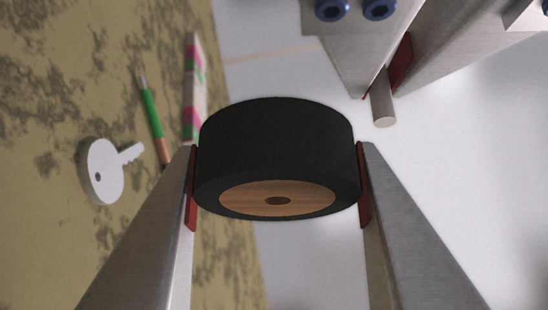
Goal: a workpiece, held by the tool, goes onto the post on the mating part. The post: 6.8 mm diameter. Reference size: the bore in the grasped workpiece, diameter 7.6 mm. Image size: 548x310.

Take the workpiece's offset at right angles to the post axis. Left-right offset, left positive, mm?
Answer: 32.7 mm
